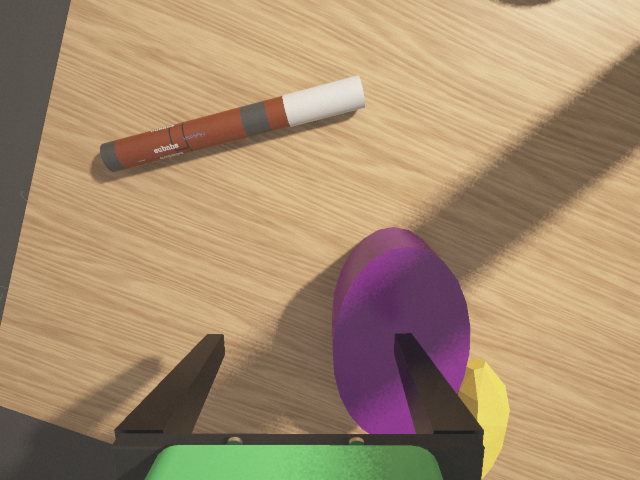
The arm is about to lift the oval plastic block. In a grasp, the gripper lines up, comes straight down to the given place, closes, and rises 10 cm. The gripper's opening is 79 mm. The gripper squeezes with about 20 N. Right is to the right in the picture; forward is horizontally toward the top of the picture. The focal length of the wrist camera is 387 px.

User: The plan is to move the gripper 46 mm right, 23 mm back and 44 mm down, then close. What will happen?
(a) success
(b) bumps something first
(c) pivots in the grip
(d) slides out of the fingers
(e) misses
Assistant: a

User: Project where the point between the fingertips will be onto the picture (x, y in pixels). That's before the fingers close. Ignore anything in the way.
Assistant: [390, 341]

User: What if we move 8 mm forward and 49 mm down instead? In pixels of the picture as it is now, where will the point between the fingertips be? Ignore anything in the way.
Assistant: [313, 288]

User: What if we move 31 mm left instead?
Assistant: [242, 342]

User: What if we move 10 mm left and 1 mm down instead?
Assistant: [287, 342]
